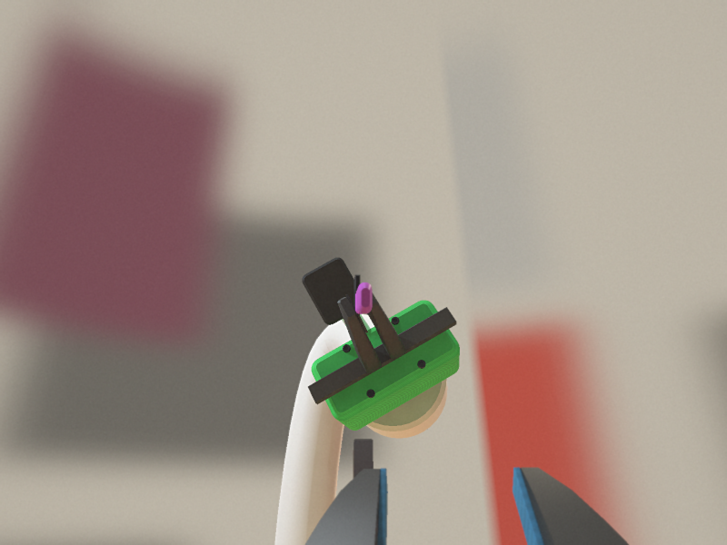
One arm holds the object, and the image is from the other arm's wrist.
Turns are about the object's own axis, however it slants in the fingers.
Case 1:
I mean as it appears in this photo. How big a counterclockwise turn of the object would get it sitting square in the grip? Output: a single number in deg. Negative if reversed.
29.6

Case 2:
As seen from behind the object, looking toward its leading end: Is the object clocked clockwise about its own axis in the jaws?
No

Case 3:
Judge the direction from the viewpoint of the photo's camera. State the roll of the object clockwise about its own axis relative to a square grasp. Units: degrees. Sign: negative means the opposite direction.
29.6

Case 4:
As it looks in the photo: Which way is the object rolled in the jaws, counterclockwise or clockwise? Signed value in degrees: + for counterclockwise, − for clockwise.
-29.6
